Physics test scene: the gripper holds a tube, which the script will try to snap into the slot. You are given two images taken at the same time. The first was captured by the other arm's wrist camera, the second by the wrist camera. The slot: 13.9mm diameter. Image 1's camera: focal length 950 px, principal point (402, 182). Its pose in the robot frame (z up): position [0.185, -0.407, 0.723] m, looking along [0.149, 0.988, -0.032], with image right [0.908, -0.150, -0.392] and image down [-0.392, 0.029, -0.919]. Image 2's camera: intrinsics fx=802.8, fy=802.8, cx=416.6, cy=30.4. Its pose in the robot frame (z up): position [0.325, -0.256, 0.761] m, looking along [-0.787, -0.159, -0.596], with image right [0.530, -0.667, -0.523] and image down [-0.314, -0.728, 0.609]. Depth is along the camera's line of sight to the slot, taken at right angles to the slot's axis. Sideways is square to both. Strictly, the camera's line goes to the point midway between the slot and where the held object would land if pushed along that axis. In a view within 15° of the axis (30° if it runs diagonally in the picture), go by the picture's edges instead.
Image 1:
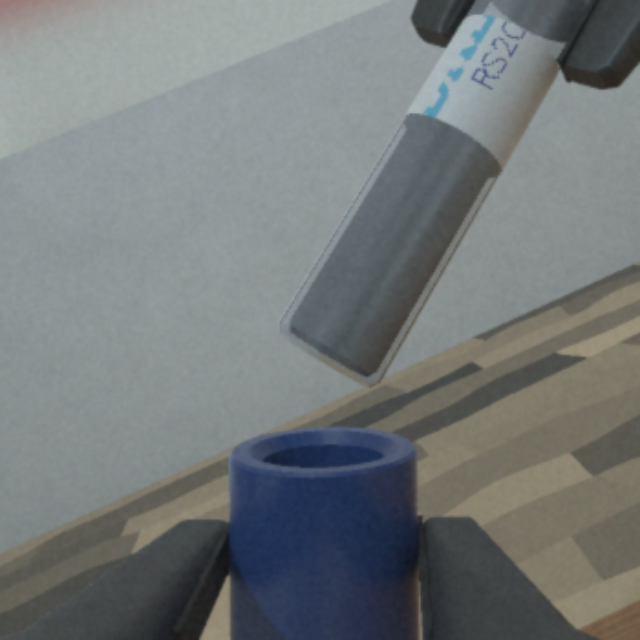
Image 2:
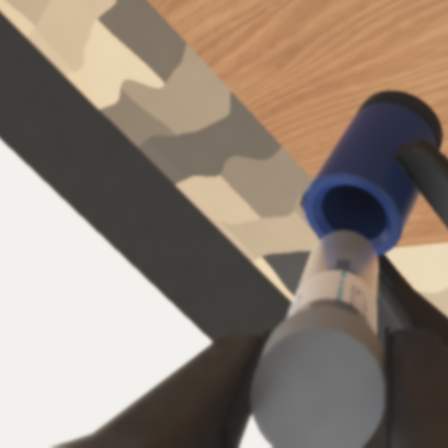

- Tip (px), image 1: (324, 360)
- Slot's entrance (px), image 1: (323, 447)
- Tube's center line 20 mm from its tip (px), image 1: (415, 207)
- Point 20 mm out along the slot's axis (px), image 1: (322, 268)
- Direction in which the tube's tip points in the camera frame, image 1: [-0.50, 0.83, -0.25]
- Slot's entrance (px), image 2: (351, 217)
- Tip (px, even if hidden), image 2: (343, 264)
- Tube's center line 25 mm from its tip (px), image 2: (335, 305)
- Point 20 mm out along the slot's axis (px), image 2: (311, 290)
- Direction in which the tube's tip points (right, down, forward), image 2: [-0.04, 0.03, 1.00]
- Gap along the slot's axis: 10.2 mm
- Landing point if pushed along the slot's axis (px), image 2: (362, 228)
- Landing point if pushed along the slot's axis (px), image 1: (325, 454)
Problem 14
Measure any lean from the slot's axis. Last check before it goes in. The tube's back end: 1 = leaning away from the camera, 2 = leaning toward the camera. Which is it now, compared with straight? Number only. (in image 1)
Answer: 1
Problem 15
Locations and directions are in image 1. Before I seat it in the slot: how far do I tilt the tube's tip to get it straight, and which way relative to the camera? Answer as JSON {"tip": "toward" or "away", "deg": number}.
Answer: {"tip": "away", "deg": 13}
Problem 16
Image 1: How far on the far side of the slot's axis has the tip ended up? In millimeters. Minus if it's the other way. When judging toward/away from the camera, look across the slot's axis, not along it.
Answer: -3.1
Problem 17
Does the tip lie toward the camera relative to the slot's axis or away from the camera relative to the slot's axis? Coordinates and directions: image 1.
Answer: Toward
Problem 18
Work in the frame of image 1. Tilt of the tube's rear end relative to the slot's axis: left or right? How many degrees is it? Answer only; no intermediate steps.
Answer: Right, 32°
